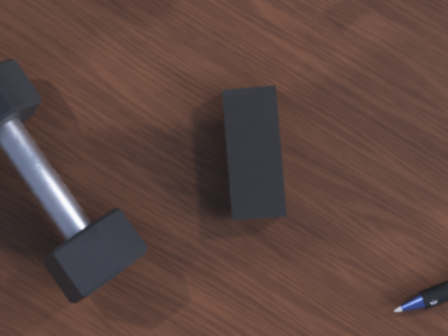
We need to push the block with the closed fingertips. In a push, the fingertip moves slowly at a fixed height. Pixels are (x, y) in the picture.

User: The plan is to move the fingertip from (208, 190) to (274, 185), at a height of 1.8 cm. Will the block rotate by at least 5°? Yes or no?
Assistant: Yes
